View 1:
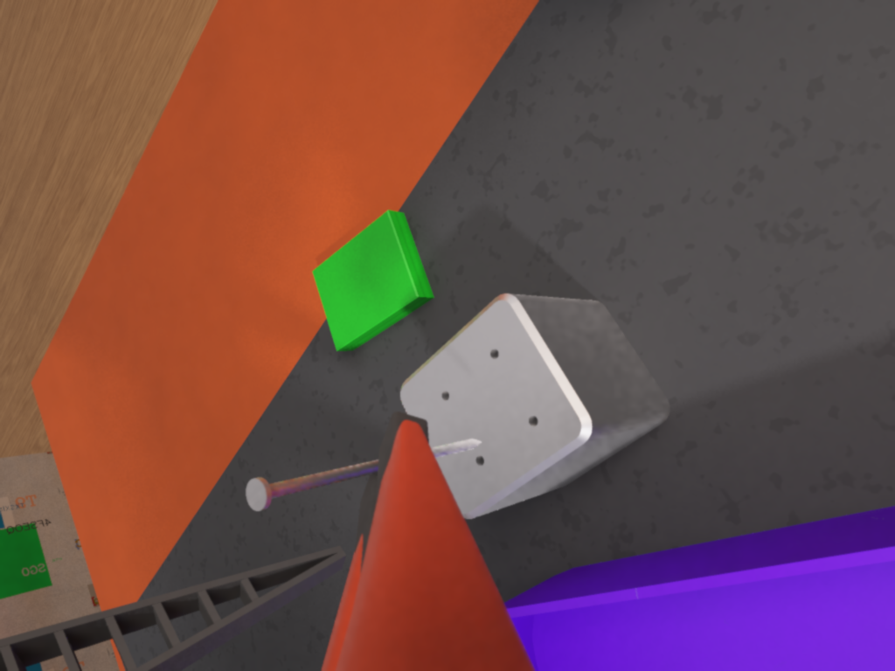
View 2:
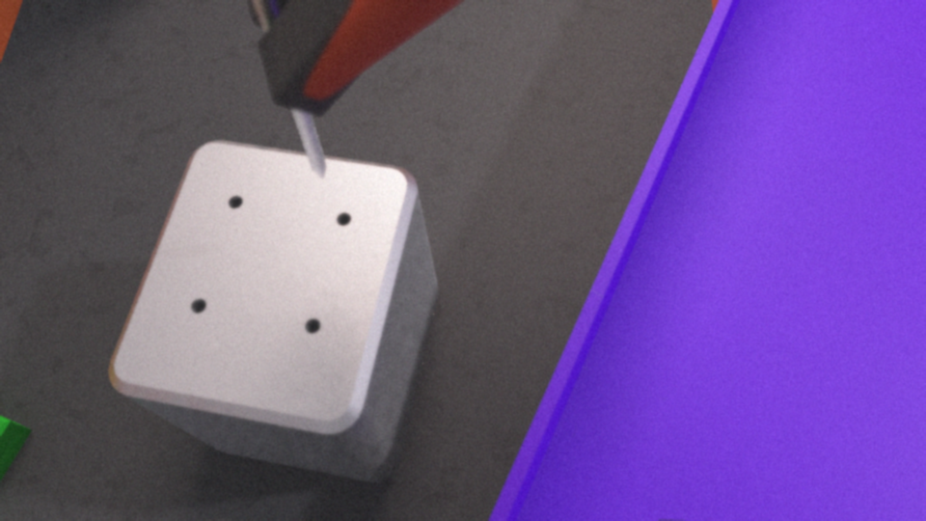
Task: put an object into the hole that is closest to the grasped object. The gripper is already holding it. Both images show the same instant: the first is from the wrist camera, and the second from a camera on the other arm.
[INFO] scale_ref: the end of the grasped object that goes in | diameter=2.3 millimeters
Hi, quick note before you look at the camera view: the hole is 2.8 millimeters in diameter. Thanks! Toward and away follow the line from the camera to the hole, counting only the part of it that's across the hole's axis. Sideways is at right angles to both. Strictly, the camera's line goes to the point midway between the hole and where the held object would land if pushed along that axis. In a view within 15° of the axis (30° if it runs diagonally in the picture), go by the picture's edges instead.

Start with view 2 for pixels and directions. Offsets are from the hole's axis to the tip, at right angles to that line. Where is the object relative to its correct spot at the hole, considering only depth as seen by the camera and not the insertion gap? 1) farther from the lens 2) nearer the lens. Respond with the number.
2
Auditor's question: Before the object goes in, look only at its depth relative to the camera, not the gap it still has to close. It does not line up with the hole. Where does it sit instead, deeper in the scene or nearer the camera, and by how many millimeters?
Nearer the camera, 3 mm
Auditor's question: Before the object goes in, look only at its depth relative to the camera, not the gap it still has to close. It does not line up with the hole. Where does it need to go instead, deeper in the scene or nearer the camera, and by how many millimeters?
Deeper in the scene, 3 mm
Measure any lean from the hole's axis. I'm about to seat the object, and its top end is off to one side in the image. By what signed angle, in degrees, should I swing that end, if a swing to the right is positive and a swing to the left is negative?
-3°
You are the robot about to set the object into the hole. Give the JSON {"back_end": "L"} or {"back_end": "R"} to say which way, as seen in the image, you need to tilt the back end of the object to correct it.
{"back_end": "L"}
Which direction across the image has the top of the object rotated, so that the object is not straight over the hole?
Right
